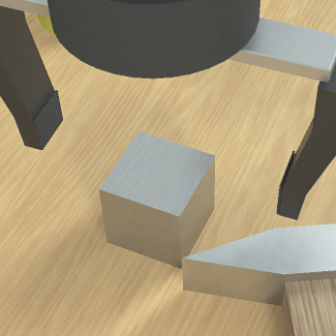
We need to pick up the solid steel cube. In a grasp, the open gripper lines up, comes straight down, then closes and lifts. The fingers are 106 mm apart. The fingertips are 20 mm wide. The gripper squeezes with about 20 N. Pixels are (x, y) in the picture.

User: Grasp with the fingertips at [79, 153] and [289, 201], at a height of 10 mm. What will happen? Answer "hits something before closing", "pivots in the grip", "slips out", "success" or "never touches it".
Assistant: success
